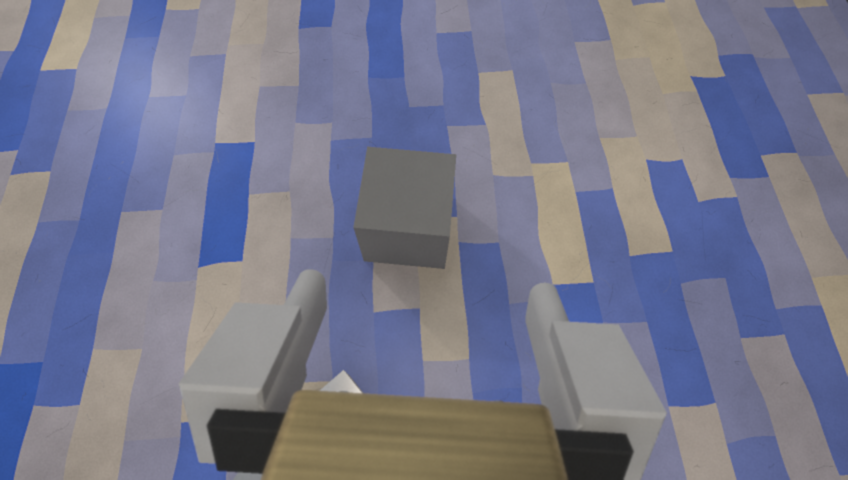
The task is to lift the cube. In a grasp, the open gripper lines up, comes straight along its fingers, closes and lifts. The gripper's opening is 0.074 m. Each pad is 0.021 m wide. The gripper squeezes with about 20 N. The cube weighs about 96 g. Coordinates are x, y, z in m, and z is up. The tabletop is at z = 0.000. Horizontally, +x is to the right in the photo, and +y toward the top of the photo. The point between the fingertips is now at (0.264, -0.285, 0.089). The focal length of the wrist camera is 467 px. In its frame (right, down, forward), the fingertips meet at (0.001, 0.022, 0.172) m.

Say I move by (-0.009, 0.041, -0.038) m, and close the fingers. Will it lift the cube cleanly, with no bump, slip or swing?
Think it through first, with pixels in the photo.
Open fingertips: (328, 233) and (483, 241)
Their height above the table: 0.050 m
Way in: clear.
Between the pads: nothing. They close 0.004 m short of it.
Answer: No
